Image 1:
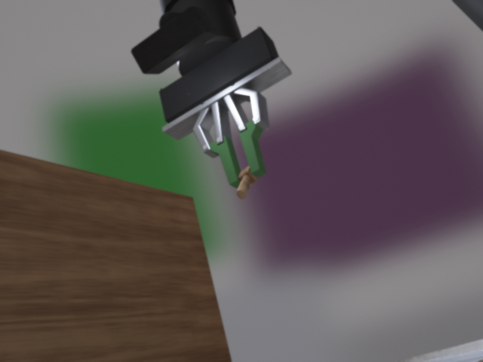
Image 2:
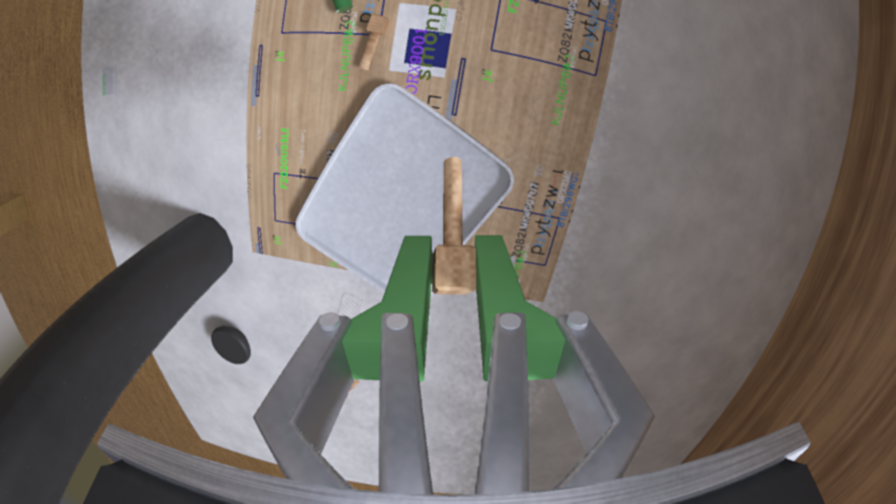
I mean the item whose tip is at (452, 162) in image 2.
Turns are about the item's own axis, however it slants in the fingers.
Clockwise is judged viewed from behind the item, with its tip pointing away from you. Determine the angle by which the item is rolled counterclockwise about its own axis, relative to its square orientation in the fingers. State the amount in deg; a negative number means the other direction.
-9
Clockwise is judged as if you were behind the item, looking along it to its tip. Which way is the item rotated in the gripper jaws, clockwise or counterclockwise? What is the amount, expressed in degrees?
9 degrees clockwise
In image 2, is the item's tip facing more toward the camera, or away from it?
Away
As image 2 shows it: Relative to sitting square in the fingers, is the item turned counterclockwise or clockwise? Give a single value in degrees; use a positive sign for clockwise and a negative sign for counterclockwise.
+9
